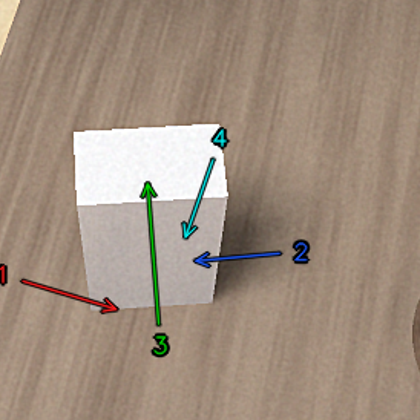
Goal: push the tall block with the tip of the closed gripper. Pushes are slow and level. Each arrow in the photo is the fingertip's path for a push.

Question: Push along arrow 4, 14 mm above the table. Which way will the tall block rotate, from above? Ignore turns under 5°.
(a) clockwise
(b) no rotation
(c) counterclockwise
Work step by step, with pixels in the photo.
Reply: The push goes from (213, 159) to (185, 237).
In the photo, it goes mostly down.
The center of mass is at (149, 225). Projected to the push's height, it's at (149, 255).
The push's line passes right of the center of mass.
Pushing down, right of the center of mass, turns it clockwise.
Answer: a
